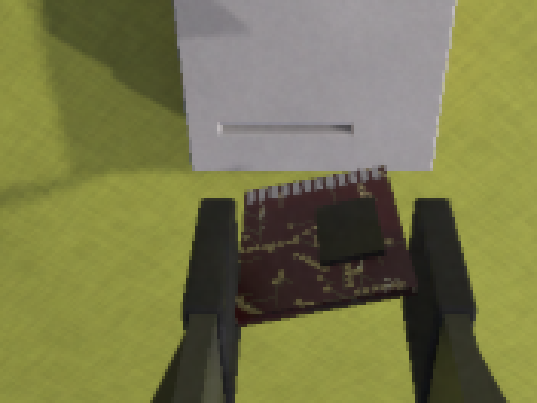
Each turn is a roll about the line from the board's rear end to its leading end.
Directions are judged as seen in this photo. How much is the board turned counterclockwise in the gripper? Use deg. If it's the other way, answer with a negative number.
+11.5

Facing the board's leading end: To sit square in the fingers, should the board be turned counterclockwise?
Yes

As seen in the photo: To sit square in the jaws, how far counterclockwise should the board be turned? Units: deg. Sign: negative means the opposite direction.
-11.5

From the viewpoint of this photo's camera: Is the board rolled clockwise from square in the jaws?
No
